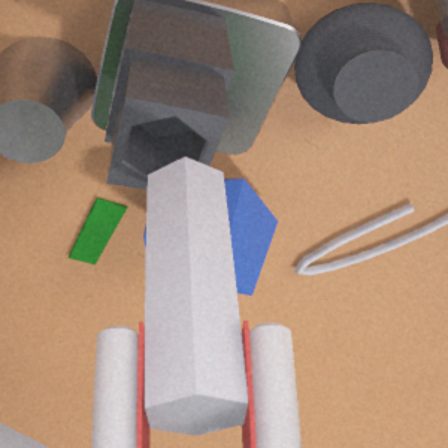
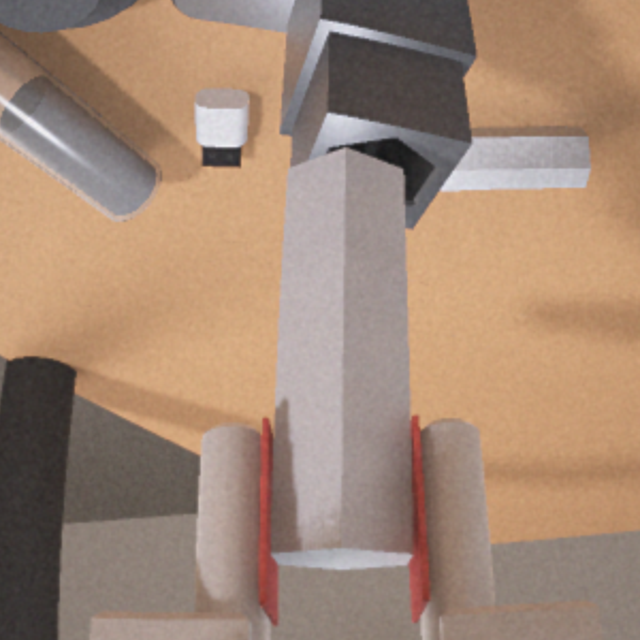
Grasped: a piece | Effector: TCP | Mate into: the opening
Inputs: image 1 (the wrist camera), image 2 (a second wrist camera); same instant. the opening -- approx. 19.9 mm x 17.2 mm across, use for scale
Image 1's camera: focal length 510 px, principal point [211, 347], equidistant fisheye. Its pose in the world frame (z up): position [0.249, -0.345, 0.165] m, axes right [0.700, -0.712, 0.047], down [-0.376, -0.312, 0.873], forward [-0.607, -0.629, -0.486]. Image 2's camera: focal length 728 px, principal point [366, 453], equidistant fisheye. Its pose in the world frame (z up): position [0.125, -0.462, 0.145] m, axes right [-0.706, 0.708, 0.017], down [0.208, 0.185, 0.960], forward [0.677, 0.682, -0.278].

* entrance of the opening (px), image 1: [164, 151]
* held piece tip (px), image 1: [185, 188]
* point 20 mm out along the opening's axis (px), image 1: [162, 212]
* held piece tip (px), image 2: [345, 188]
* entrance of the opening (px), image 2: [374, 177]
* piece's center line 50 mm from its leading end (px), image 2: [342, 518]
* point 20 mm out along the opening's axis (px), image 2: [377, 282]
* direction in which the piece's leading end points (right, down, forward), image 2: [0.00, -0.96, 0.28]
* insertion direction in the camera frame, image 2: [-0.02, -0.96, 0.28]
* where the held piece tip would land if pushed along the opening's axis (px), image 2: [345, 154]
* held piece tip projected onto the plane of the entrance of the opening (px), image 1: [185, 170]
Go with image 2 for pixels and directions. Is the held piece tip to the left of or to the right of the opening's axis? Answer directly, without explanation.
left
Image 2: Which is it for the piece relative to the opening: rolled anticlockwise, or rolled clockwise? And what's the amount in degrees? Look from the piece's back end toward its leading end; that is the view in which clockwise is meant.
anticlockwise, 16°
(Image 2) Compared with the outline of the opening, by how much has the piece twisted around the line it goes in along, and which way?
Anticlockwise, 16°.
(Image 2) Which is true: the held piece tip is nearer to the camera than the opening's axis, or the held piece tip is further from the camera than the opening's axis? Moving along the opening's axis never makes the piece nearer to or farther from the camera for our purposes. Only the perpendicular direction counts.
nearer
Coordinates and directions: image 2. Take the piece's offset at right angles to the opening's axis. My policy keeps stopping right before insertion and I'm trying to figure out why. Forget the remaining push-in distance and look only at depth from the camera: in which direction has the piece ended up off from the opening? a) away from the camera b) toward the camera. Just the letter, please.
b
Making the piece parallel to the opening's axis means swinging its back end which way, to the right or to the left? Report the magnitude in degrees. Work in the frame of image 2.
right, 1°
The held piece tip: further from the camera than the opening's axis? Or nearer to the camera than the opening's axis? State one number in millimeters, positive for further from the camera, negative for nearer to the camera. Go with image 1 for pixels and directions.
5.7
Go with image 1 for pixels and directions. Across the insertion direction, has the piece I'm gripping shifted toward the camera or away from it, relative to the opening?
It has shifted away from the camera.
